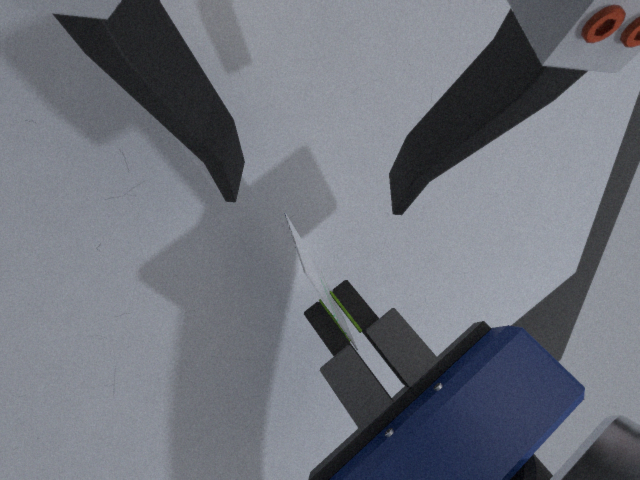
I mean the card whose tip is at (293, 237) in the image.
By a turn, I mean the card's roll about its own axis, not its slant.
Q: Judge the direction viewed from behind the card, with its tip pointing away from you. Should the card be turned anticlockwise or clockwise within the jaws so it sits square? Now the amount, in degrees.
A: clockwise, 14°
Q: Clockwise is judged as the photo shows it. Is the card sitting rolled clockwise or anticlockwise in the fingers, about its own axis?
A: clockwise
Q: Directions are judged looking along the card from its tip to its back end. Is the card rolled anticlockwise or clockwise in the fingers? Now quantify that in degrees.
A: clockwise, 14°
